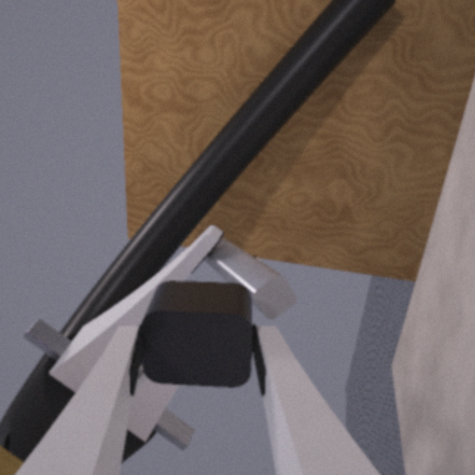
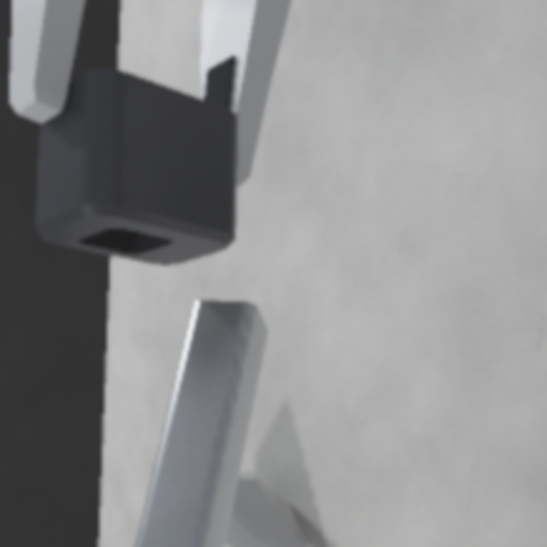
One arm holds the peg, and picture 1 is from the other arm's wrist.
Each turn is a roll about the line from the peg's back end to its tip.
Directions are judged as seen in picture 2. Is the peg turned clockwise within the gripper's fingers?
No
